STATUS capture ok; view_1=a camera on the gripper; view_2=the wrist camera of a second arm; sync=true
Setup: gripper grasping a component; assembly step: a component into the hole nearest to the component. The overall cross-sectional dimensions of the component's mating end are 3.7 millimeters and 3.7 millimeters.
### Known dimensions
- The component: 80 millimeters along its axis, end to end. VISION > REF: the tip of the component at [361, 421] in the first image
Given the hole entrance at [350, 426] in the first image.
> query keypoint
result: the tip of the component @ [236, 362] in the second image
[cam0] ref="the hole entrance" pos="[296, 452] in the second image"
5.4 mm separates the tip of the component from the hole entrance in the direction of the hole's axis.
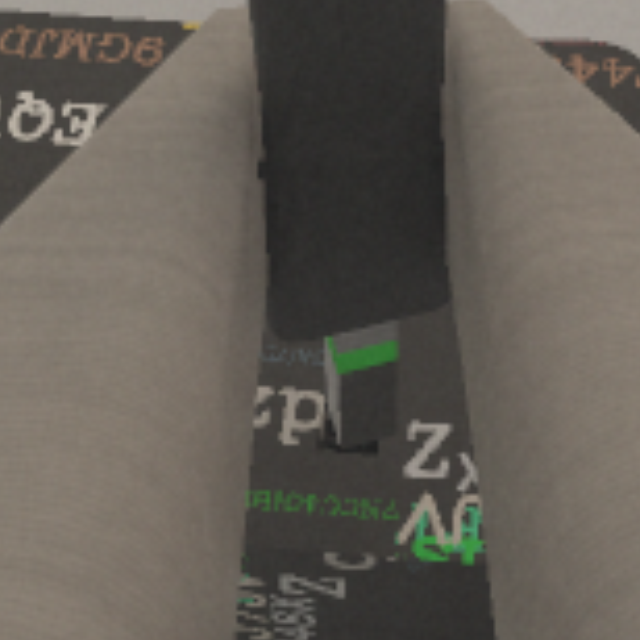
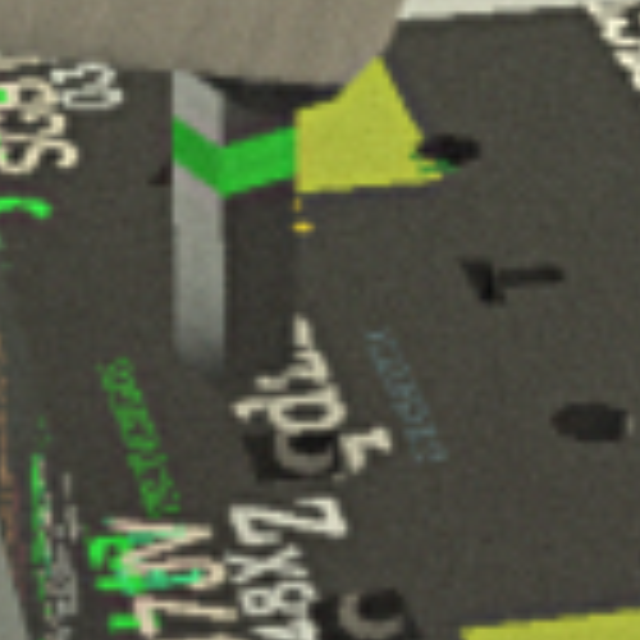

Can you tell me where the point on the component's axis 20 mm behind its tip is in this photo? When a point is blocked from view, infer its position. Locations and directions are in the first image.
[356, 234]
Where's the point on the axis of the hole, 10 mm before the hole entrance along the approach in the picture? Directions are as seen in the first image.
[347, 347]
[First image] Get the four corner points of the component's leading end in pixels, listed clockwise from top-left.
[326, 405], [380, 392], [396, 436], [341, 450]
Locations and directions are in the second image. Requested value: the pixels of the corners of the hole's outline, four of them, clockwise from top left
[240, 432], [332, 423], [352, 471], [259, 481]
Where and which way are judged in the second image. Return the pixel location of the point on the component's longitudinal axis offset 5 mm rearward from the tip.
[236, 257]
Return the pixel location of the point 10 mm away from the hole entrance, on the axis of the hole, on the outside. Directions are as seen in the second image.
[297, 248]
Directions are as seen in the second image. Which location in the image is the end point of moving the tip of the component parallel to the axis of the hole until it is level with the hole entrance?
[237, 471]
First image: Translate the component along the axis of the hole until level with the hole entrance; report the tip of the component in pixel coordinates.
[362, 462]
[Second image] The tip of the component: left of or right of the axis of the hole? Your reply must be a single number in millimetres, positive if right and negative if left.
-2.5
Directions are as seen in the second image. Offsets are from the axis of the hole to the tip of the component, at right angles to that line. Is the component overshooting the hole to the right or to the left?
left
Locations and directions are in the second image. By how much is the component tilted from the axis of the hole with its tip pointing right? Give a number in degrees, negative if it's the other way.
0.0
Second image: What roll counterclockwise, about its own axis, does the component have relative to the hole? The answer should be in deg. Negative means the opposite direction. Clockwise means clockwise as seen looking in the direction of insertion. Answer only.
21.8
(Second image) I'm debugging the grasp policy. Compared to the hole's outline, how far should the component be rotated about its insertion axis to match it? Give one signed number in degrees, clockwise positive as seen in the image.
21.8°
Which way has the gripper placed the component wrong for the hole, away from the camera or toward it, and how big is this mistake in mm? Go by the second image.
Toward the camera, 1.7 mm.
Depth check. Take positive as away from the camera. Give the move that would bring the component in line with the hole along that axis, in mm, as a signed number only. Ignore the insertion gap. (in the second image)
+1.7
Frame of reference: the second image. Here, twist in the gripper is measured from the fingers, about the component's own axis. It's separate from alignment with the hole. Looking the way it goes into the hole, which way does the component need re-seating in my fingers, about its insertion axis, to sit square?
Clockwise
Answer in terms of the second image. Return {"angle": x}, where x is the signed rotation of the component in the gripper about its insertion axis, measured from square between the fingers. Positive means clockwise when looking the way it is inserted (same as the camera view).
{"angle": -14.6}
